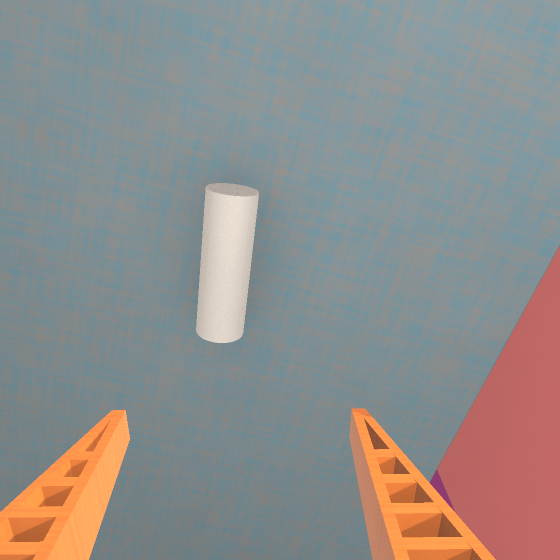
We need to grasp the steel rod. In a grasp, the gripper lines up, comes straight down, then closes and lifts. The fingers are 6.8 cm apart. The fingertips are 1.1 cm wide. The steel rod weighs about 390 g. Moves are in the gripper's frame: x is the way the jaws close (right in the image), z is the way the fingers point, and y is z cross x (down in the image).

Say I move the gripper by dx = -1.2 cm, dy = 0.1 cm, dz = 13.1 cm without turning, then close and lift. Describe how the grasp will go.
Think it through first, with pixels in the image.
Open fingertips: [172, 269] and [293, 269]
Their height above the table: 0.9 cm
Way in: clear.
The fingers overlap it by 1.9 cm from their tips.
Width at the pads: 2.8 cm
Once gripped, the pads press on it head-on.
Weight: about 390 g
Center of mass: [225, 264], 0.5 cm horizontally from the middle of where it's gripped
The pads can hold that.
Answer: It's held firmly, and lifts cleanly.

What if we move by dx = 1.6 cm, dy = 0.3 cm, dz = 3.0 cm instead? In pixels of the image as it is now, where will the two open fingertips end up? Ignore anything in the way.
[196, 375] and [381, 373]

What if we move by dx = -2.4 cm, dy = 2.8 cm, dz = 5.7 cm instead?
[117, 388] and [271, 387]

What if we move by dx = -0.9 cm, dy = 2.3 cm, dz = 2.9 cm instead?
[132, 420] and [310, 419]

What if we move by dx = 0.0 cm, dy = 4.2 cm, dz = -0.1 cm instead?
[142, 524] and [343, 522]

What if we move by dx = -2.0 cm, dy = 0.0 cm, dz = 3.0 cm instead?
[96, 369] and [284, 368]

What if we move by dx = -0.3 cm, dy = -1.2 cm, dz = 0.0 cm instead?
[113, 393] and [343, 392]

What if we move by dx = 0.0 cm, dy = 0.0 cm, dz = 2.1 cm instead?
[144, 384] and [341, 382]

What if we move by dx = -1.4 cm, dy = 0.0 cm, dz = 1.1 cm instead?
[93, 402] and [302, 400]
